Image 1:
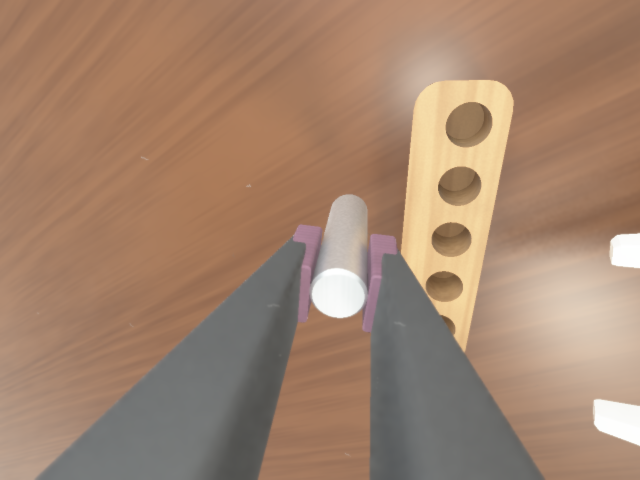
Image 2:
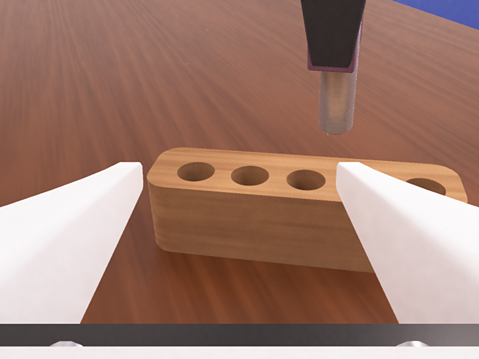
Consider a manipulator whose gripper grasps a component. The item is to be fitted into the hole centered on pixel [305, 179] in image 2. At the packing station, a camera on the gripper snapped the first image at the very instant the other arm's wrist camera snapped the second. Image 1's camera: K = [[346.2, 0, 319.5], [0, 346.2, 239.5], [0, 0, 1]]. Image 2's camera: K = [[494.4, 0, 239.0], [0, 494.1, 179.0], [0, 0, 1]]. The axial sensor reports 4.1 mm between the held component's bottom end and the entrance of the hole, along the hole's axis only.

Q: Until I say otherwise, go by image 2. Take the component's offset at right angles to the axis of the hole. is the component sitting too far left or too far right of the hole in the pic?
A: too far right
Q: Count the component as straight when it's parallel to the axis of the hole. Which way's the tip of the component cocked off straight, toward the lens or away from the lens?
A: Away
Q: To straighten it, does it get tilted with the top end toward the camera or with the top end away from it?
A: Top away
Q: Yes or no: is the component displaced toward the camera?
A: No
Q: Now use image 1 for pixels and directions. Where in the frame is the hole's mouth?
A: [451, 239]
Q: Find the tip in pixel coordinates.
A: [349, 211]
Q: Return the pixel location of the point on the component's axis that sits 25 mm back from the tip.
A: [345, 236]
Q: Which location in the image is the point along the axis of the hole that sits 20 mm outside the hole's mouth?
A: [454, 261]
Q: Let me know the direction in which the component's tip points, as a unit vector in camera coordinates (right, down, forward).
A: [0.12, -0.43, 0.89]
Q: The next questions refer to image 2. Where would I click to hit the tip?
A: [335, 125]
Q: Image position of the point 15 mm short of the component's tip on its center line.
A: [336, 98]
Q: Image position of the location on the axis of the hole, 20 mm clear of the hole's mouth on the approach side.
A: [308, 135]
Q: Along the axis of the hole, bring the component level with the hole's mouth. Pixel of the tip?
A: [334, 133]
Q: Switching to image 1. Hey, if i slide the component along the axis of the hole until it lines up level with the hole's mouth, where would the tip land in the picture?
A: [351, 208]
